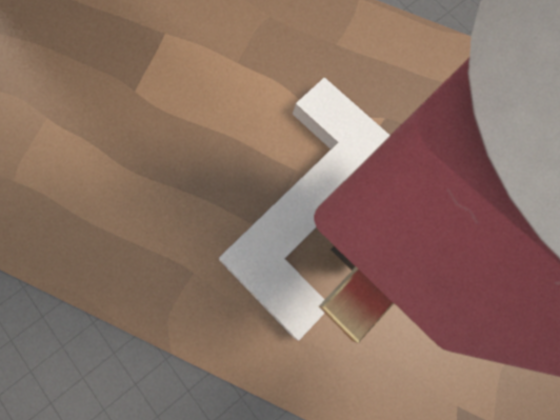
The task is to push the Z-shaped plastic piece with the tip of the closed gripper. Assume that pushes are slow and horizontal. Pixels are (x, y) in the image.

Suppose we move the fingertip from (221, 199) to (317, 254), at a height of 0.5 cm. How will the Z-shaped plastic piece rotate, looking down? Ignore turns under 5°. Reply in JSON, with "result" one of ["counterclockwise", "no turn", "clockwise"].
{"result": "counterclockwise"}
